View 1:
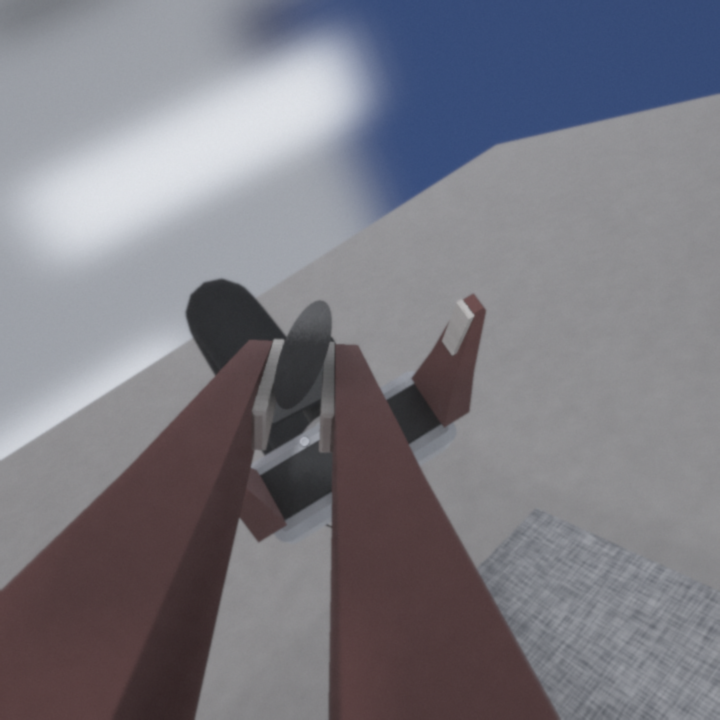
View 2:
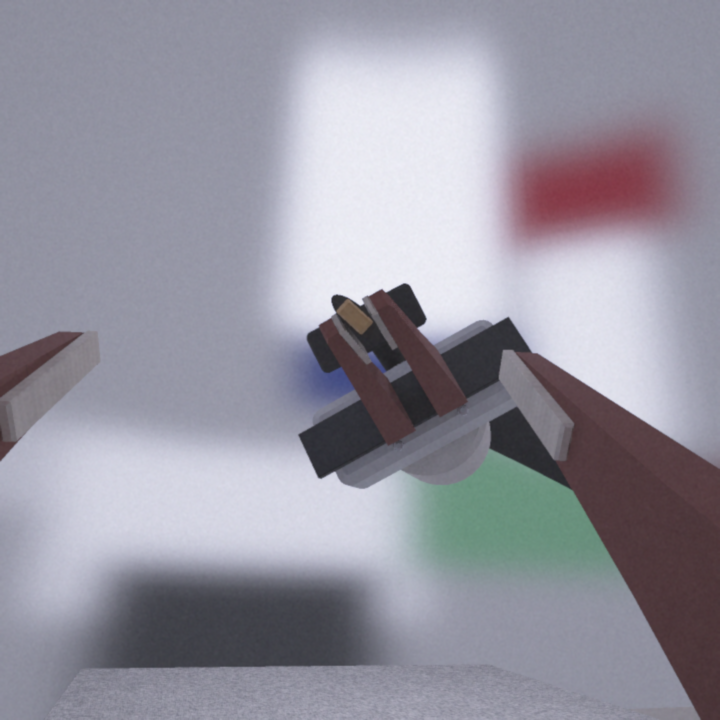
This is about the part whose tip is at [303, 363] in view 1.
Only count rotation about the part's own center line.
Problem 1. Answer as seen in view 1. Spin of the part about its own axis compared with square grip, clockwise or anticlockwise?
Clockwise
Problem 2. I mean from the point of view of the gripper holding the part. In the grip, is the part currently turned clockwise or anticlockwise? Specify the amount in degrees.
18° clockwise
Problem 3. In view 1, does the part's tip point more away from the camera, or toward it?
Away
